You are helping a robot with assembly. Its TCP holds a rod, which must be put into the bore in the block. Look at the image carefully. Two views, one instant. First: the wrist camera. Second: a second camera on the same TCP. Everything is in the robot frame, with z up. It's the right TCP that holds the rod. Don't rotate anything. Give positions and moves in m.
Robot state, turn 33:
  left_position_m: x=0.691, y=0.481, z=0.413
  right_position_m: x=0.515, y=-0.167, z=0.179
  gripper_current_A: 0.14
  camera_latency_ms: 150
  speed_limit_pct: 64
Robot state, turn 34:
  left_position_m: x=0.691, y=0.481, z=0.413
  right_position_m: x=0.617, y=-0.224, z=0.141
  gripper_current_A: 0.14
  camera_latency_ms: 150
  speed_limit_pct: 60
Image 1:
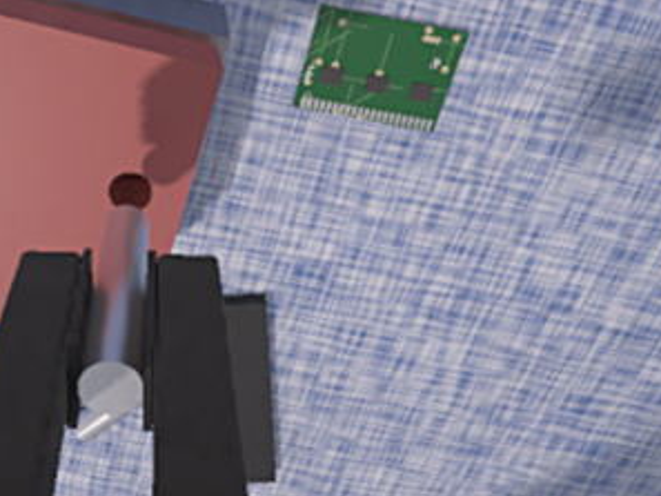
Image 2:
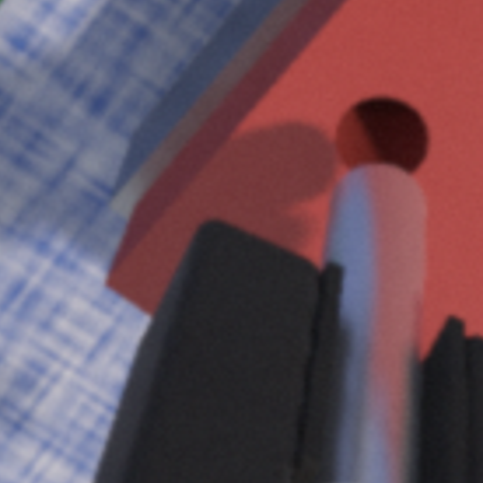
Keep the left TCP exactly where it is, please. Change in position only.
x=0.000, y=0.000, z=0.000
